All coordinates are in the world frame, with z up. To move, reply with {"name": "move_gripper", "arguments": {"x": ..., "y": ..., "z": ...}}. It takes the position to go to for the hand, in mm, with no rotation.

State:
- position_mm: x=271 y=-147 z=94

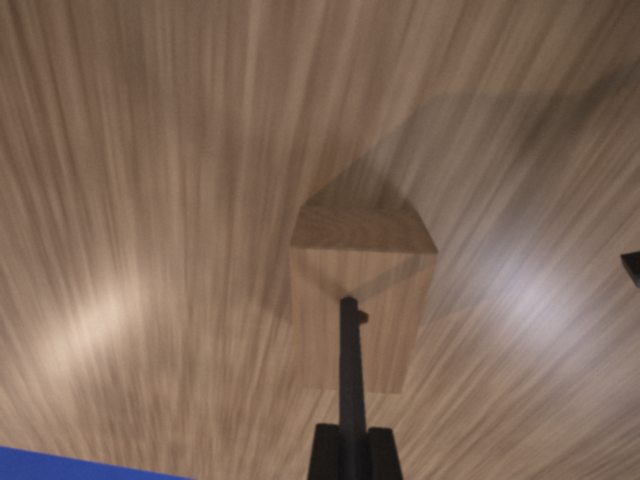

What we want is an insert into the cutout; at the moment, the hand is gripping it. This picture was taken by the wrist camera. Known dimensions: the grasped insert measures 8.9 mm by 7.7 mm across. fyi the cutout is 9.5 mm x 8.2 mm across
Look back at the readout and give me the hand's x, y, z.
x=271 y=-147 z=94
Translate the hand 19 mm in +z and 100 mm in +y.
{"name": "move_gripper", "arguments": {"x": 271, "y": -47, "z": 113}}
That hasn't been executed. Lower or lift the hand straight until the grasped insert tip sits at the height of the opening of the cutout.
{"name": "move_gripper", "arguments": {"x": 271, "y": -147, "z": 93}}
